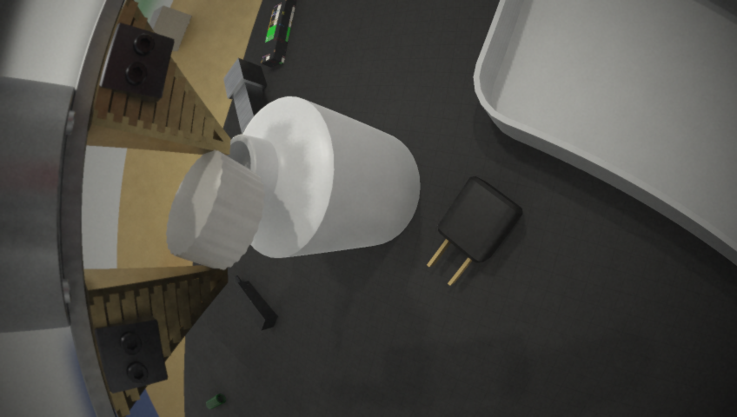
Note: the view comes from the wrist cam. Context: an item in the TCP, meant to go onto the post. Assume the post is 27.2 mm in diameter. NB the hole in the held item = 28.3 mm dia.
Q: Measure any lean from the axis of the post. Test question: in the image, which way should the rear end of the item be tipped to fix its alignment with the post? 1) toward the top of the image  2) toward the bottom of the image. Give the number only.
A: 2
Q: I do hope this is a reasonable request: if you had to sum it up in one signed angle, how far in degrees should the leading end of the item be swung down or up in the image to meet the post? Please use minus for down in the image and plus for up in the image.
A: +20°
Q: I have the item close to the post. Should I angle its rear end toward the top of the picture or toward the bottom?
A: Bottom
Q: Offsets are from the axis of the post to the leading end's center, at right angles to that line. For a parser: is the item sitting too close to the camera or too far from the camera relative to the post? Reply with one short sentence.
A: It is too close to the camera.
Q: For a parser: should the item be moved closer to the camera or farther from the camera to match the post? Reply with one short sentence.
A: It should be moved farther from the camera.
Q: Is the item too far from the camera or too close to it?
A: Too close to the camera, by 10.3 mm.
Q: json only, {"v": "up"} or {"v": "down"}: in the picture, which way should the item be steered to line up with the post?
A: {"v": "up"}
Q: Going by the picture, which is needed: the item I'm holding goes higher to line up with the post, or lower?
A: higher
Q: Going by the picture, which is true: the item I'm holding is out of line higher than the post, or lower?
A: lower
